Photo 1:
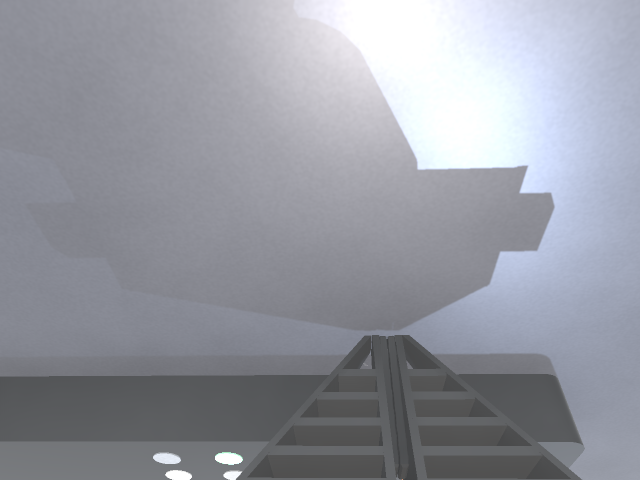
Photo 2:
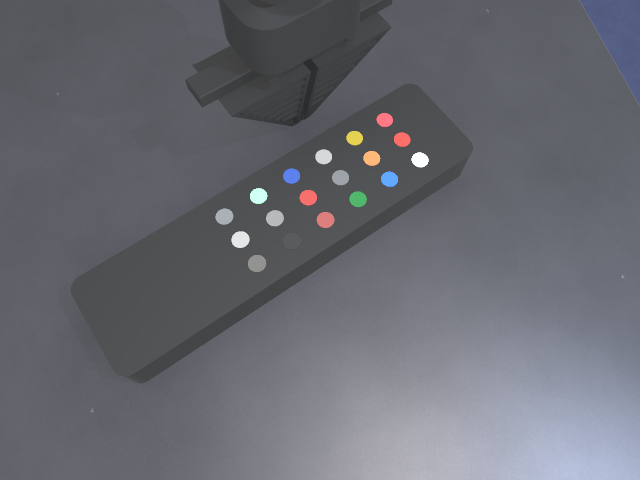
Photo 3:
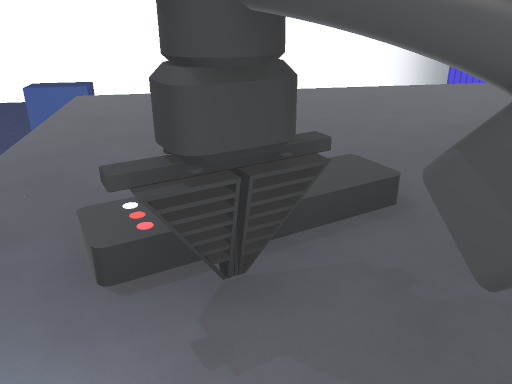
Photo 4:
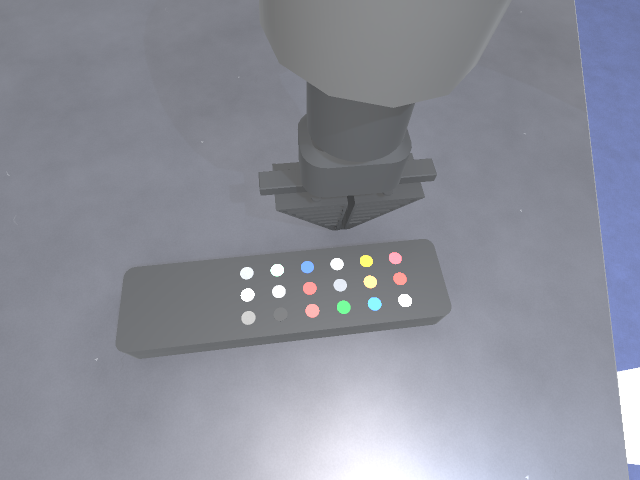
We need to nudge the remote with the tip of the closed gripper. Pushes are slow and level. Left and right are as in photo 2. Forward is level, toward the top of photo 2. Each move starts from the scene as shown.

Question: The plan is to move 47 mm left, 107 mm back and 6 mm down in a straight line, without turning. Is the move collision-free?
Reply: No

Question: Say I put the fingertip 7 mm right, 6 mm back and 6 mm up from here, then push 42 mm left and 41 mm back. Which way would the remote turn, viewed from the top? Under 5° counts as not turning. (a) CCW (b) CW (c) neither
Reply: c

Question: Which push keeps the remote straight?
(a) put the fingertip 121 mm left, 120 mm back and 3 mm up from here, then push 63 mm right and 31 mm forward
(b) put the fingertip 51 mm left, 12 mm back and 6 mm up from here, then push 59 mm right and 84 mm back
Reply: (a)
